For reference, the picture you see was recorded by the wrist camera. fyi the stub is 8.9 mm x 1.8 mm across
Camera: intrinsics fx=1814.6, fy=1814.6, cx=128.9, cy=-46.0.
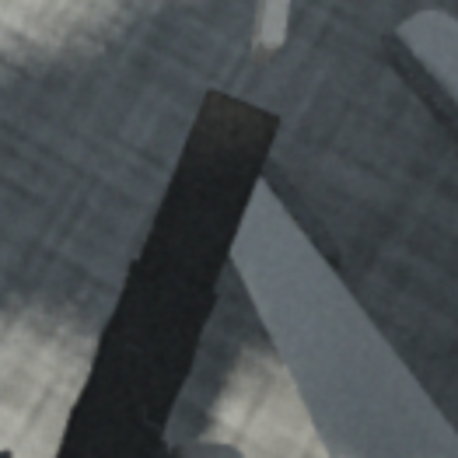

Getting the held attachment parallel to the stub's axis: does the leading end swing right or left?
left

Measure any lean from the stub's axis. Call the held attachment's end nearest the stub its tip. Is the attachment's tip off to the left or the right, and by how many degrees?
The right, 13°

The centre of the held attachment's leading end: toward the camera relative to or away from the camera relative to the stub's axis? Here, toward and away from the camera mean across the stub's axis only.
away

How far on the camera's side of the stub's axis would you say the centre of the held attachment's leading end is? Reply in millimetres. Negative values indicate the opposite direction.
-2.2
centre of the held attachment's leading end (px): (238, 114)
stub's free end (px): (264, 58)
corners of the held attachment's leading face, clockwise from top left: (208, 86), (283, 116), (265, 139), (197, 111)
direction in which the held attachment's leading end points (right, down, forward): [0.38, -0.90, 0.22]
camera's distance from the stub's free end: 14.4 cm
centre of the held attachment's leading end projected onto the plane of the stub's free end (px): (246, 60)
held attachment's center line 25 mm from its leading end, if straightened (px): (190, 433)
